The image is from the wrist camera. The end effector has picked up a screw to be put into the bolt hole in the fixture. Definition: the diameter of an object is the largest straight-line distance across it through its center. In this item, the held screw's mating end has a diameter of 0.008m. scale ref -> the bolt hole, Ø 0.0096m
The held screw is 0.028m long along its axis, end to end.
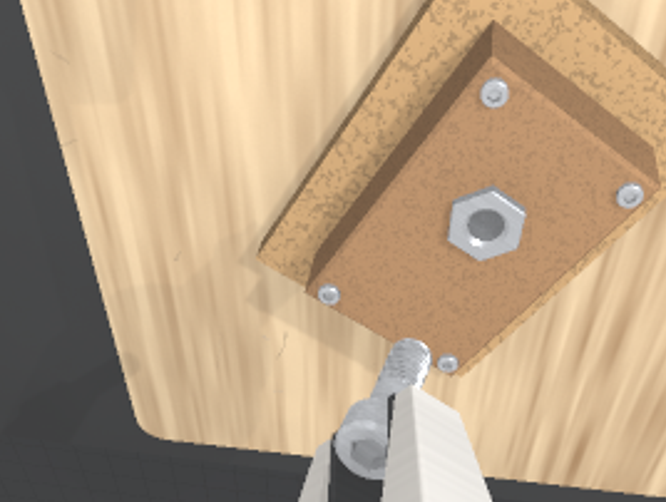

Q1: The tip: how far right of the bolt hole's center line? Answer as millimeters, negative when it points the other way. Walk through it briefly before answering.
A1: Tip at [411, 355], bolt hole at [485, 228]
Gap along the axis ≈ 71.6 mm
Pushed straight in, it lands at [436, 150]
Its miss has a component of 55.1 px left
Scale that way ≈ 4.0 px/mm
Offset = 55.1 / 4.0 = 13.8 mm
Answer: -13.8

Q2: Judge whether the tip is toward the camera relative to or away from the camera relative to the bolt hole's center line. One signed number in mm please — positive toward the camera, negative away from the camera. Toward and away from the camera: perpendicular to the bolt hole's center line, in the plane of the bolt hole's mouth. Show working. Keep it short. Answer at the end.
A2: Tip at [411, 355], bolt hole at [485, 228]
Gap along the axis ≈ 71.6 mm
Pushed straight in, it lands at [436, 150]
Its miss has a component of 75.3 px toward the camera
Scale that way ≈ 3.54 px/mm
Offset = 75.3 / 3.54 = 21.3 mm
Answer: +21.3

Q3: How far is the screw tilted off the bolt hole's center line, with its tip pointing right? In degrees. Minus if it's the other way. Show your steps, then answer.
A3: Tip at [411, 355]
20 mm back along its center line: [383, 422]
If it were straight, that would be at [402, 437]
The difference has a component of 19.1 px left
At about 5.95 px/mm, that's 19.1 / 5.95 = 3.2 mm
Its back end leans asin(3.2 / 20) = 9° that way, so its tip points right
Answer: +9

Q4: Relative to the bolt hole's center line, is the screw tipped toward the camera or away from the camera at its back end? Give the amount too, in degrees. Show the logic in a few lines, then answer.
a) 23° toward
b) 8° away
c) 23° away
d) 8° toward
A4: Tip at [411, 355]
20 mm back along its center line: [383, 422]
If it were straight, that would be at [402, 437]
The difference has a component of 11.0 px toward the camera
At about 3.92 px/mm, that's 11.0 / 3.92 = 2.8 mm
Its back end leans asin(2.8 / 20) = 8° that way, so its tip points away from the camera
Answer: d
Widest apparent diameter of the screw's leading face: 41 px
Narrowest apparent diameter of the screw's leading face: 33 px
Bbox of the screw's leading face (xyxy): [391, 337, 432, 372]
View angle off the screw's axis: 37°
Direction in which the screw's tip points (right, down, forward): [0.26, -0.64, 0.72]
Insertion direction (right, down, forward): [0.10, -0.76, 0.64]
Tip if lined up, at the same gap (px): [477, 436]
